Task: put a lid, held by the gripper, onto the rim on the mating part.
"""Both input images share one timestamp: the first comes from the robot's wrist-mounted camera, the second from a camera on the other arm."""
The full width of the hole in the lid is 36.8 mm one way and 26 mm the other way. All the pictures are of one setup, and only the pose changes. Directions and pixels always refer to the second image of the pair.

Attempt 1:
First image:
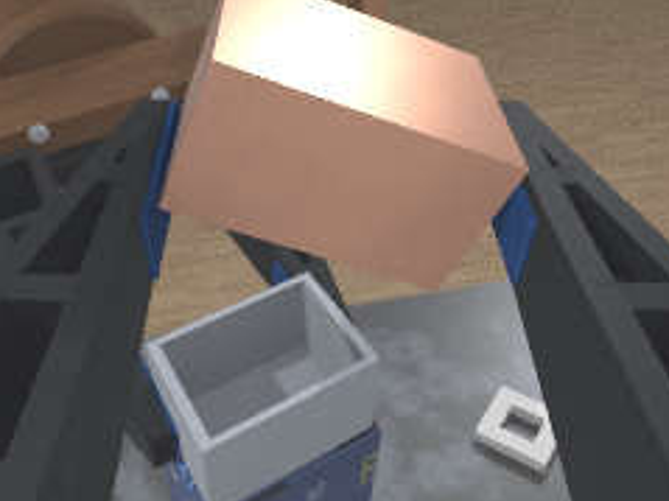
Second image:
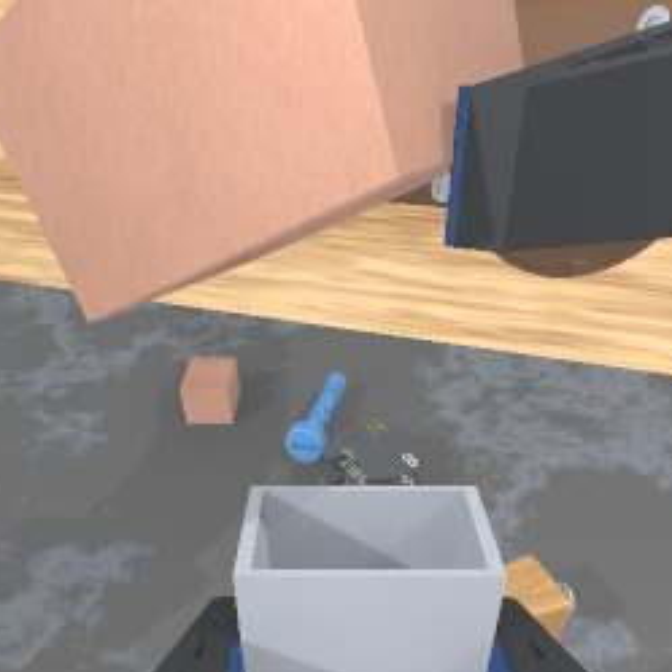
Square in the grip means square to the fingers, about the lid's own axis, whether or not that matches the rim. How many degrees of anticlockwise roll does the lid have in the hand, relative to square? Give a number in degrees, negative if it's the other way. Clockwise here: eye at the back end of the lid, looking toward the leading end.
0
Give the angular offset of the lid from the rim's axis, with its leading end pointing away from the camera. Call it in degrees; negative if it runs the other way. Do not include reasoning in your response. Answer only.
-10
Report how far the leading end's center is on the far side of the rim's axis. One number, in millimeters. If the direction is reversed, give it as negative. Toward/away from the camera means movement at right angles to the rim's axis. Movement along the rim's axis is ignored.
-0.3

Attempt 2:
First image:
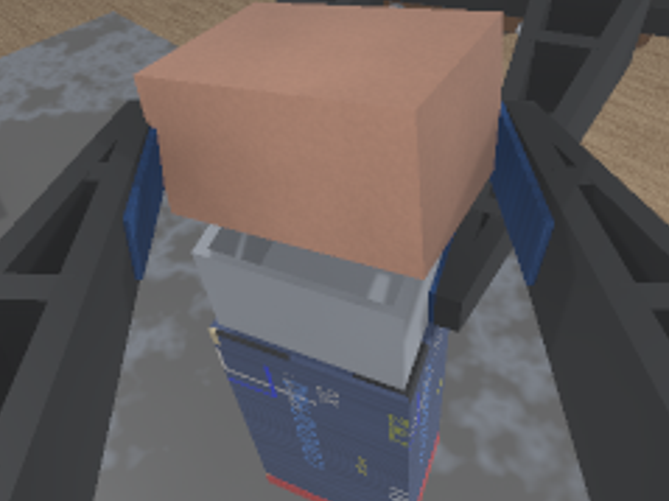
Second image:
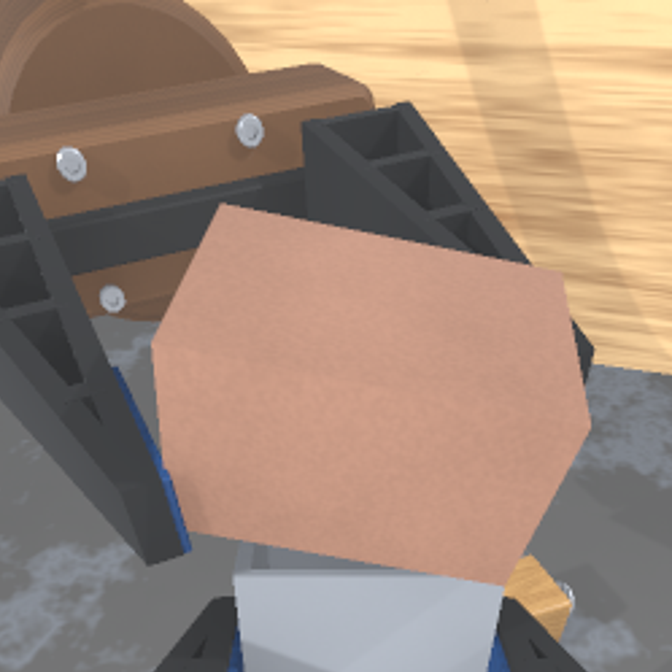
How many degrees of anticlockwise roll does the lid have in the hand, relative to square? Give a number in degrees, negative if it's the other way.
-31
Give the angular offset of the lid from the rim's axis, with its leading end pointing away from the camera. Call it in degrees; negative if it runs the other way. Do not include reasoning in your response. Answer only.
14
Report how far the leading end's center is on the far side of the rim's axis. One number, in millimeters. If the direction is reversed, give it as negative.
-1.3

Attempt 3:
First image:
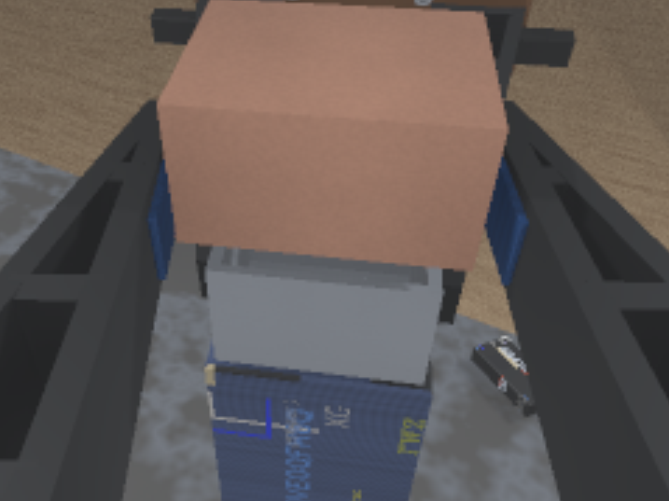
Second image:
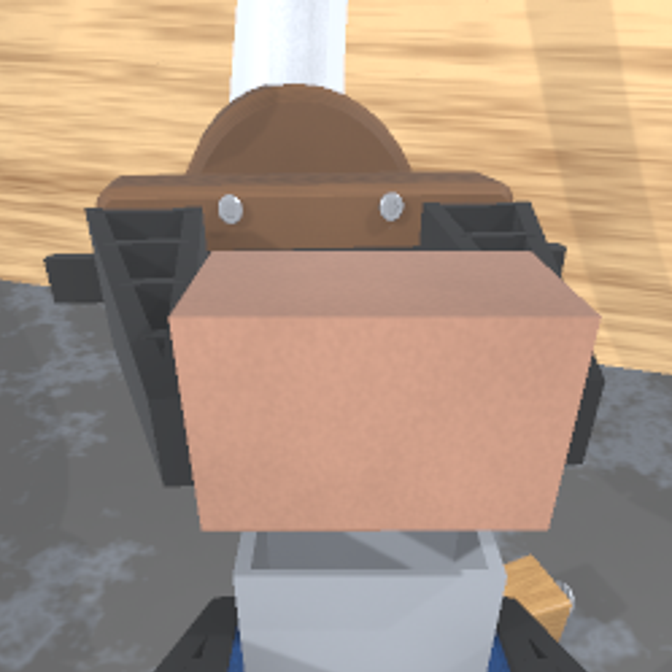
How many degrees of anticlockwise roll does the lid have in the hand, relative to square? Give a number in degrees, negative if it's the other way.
-7
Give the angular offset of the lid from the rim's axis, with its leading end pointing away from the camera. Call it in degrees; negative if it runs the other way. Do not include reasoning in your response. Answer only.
0
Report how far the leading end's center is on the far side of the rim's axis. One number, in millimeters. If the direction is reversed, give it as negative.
0.2

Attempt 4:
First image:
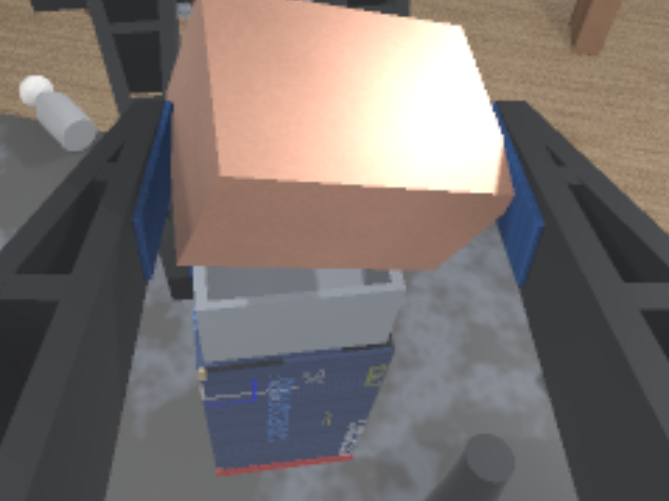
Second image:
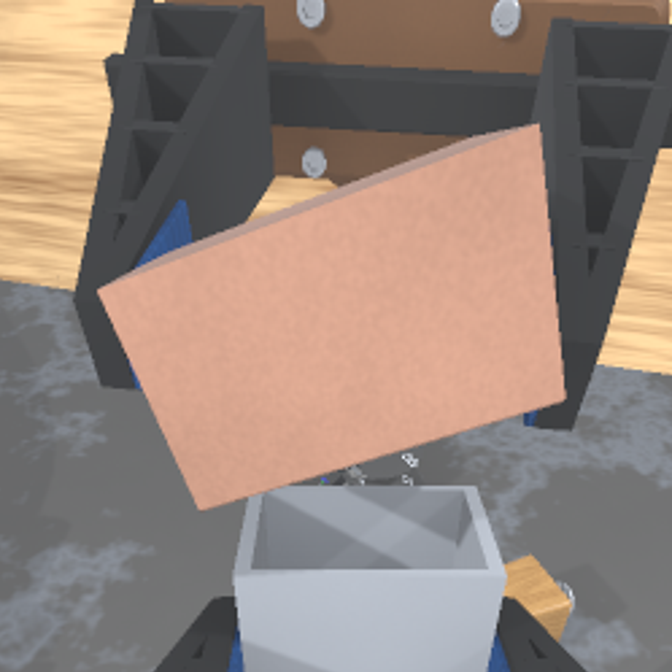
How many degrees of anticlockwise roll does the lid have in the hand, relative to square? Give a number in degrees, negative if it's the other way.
9
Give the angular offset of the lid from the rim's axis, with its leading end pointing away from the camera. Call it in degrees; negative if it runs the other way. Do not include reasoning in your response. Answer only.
-4
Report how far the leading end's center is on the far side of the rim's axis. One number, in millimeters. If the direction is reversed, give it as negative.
-0.4

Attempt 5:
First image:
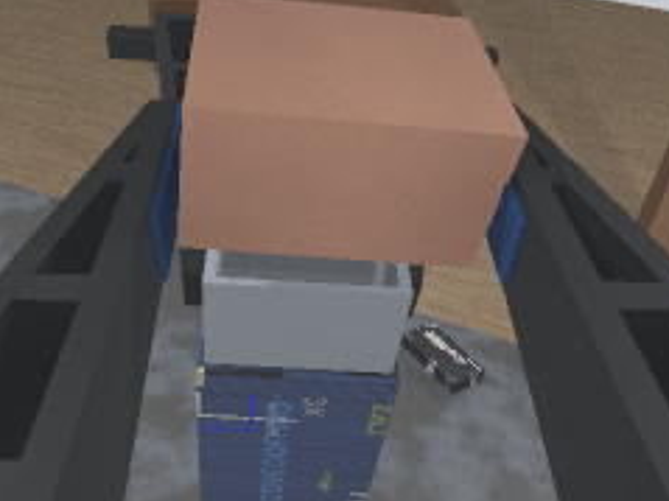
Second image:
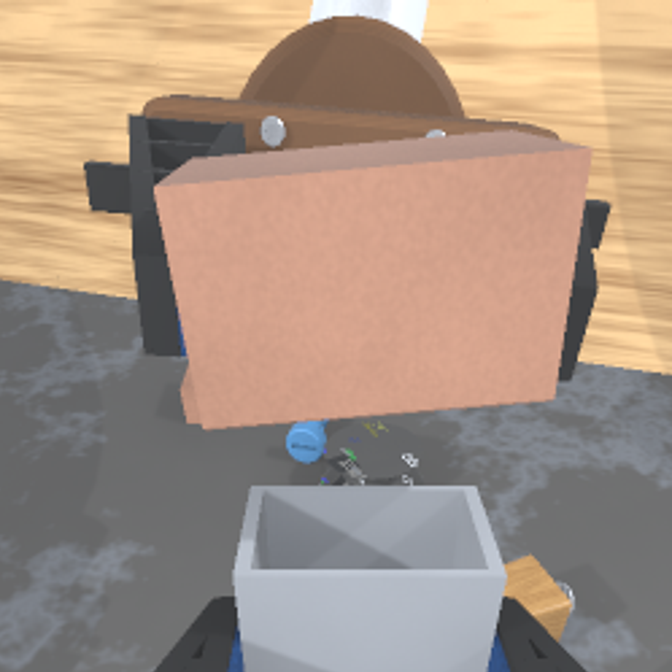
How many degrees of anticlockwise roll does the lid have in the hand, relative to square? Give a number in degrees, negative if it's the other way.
2
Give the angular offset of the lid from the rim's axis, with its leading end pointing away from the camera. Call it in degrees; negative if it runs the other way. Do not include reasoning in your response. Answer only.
0
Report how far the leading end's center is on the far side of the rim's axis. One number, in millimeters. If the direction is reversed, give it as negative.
7.8

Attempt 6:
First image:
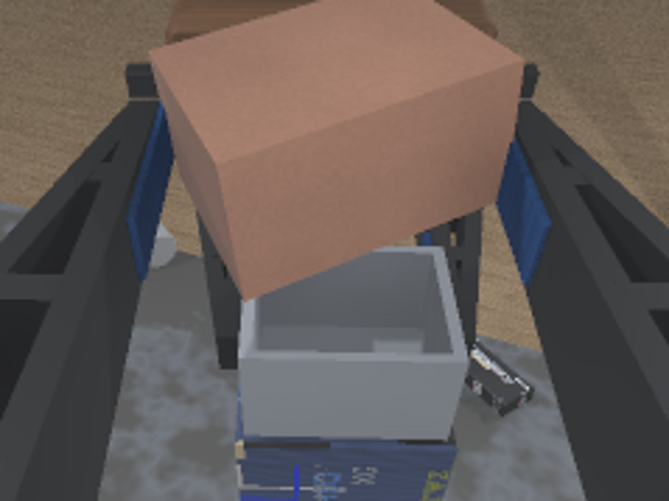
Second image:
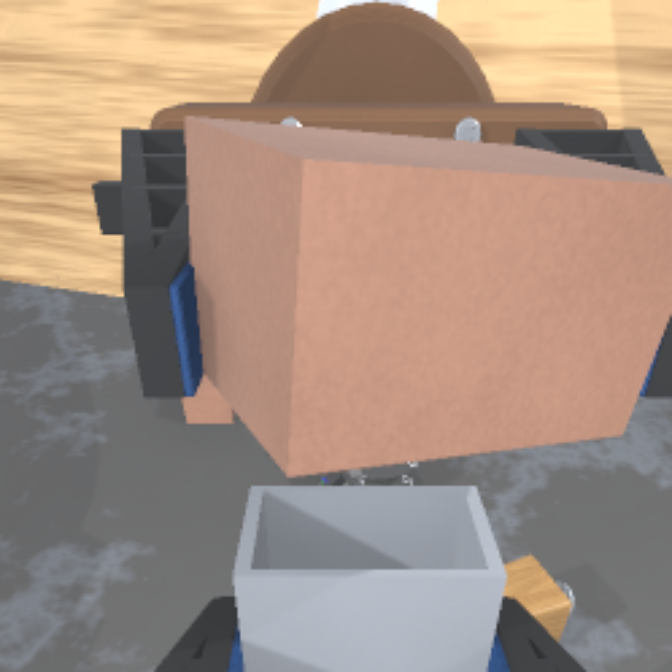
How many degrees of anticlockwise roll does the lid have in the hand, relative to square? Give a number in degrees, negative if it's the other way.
25
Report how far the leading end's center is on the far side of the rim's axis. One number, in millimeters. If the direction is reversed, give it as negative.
-4.8
